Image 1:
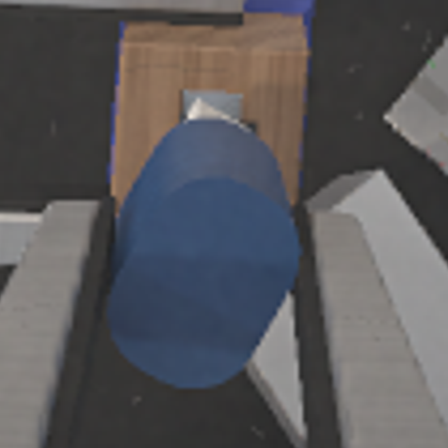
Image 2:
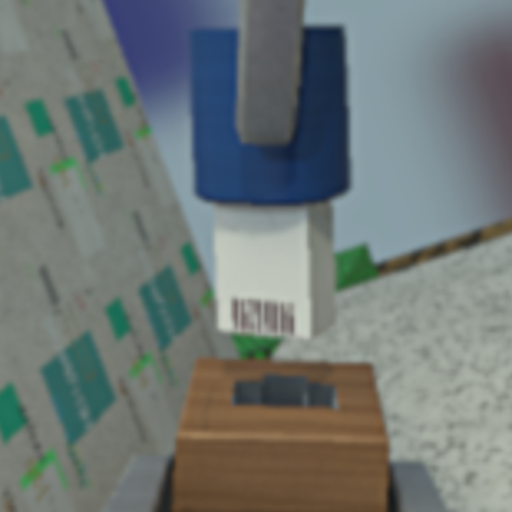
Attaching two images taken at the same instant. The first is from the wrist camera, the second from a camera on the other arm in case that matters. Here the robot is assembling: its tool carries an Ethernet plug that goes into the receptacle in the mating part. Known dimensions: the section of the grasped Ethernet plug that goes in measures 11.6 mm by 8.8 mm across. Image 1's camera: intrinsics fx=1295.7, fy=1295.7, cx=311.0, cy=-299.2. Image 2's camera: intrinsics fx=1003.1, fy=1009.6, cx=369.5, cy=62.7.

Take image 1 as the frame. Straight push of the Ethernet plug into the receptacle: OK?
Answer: Not yet. Tilt the Ethernet plug's back end 3 deg to the left and 5 deg away from the viewer, pivoting on its leading end. Roll it 27 deg anticlockwise, as seen from its back end. Shift the Ethernet plug 1.3 mm to the right and 1.2 mm away from the viewer. Then guide it straight in.
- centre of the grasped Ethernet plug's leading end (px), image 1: (195, 159)
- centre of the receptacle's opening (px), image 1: (208, 143)
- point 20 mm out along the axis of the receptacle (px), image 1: (204, 217)
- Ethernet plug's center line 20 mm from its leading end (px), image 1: (200, 224)
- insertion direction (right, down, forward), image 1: [-0.06, -0.04, 1.00]
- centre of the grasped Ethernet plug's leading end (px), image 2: (277, 327)
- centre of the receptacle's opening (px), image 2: (284, 394)
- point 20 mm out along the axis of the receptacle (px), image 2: (294, 222)
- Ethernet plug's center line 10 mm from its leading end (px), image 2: (274, 239)
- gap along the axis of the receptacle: 8.2 mm
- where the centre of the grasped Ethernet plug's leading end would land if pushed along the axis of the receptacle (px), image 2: (274, 398)
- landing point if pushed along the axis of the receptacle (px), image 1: (197, 132)
